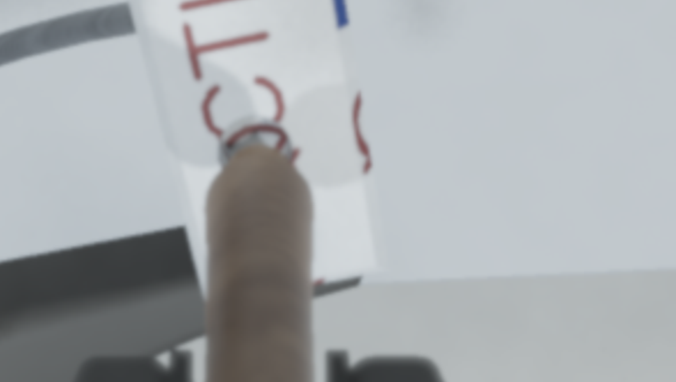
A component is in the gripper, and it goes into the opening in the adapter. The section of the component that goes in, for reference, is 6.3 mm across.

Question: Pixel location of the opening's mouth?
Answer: (255, 153)
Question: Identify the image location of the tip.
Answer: (259, 176)
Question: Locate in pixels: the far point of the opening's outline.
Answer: (255, 189)
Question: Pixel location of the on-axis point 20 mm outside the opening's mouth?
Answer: (255, 238)
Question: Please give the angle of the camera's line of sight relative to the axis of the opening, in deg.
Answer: 20 degrees
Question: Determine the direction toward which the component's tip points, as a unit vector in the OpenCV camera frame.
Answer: [-0.01, -0.58, 0.81]
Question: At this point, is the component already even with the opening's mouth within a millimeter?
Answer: no
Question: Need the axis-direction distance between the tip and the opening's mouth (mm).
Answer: 6 mm
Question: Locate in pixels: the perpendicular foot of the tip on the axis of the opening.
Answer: (255, 175)
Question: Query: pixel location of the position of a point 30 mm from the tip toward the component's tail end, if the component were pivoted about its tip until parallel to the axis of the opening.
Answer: (259, 327)
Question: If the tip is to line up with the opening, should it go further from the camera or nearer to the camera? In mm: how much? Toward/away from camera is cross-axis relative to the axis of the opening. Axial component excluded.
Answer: 0 mm
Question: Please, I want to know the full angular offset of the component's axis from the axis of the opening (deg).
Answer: 0 degrees
